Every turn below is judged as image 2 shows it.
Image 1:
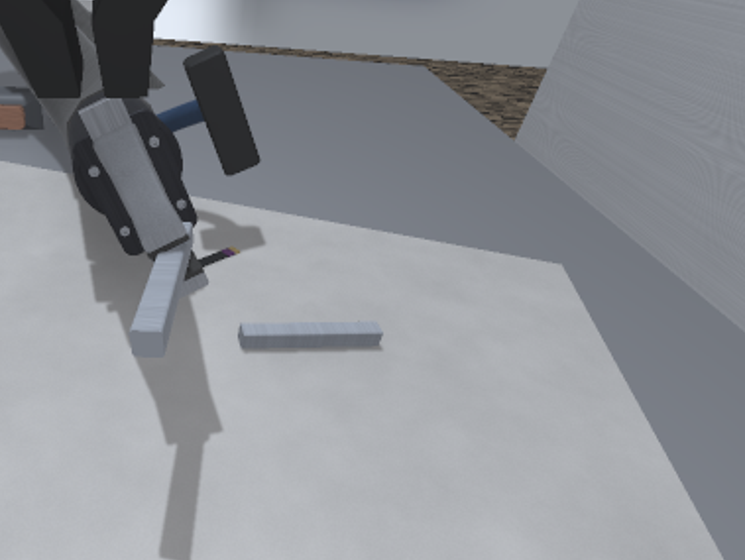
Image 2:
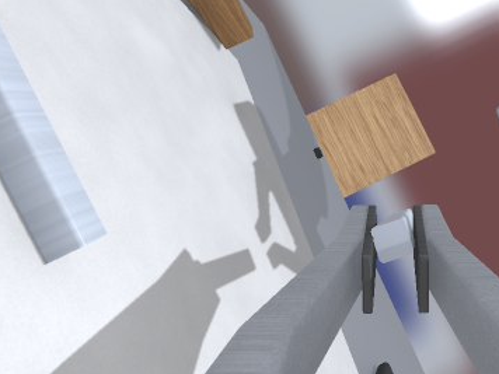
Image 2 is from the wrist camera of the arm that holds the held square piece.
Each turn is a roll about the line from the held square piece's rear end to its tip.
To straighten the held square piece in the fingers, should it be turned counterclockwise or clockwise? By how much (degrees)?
Clockwise, 17.6°
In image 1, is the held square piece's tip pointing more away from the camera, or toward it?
Toward
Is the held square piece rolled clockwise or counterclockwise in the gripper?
Counterclockwise
